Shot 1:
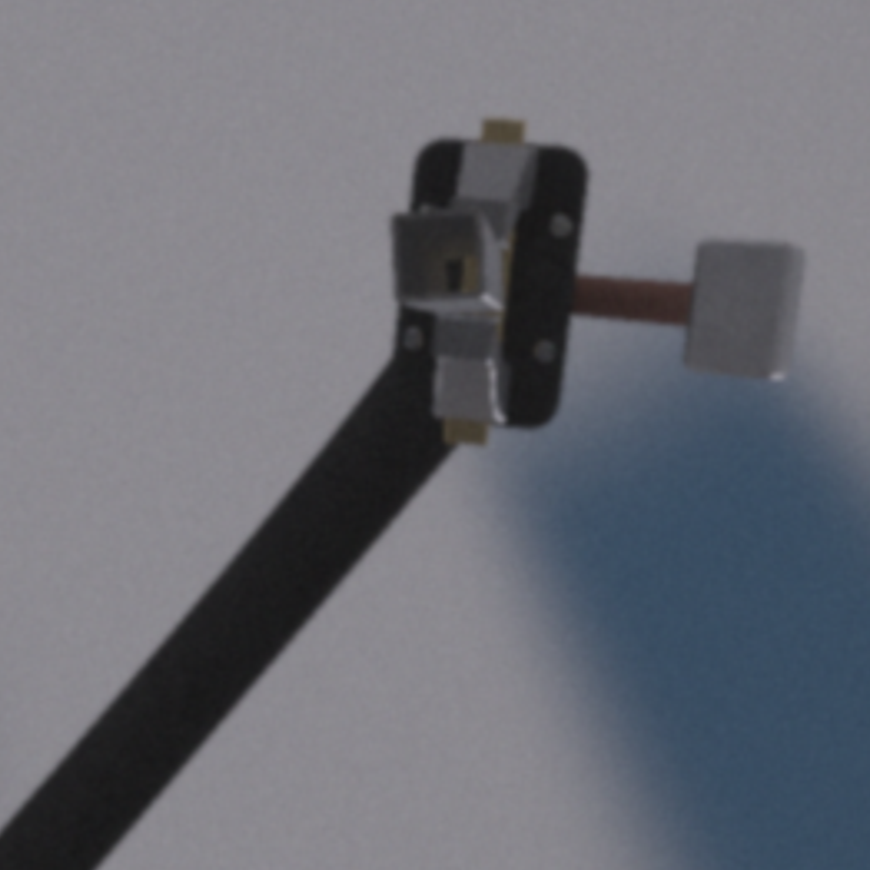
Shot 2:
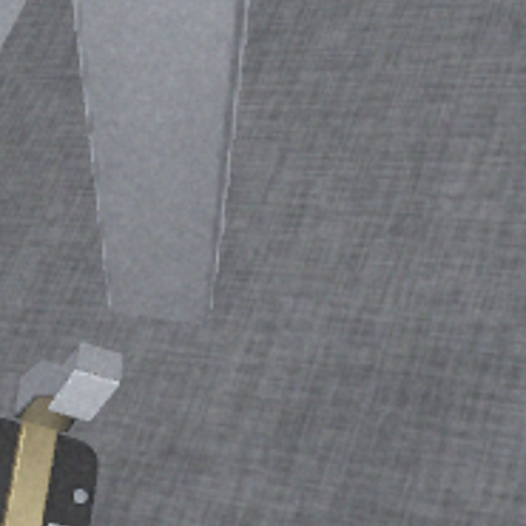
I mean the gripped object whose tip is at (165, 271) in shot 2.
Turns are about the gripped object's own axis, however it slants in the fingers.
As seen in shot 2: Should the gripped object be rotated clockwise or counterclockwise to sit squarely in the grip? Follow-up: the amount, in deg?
Counterclockwise, 9°
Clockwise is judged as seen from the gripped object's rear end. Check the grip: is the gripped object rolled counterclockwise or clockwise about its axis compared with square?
Clockwise
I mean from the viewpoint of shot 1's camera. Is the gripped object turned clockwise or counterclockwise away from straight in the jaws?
Counterclockwise
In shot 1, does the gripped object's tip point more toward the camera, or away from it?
Toward
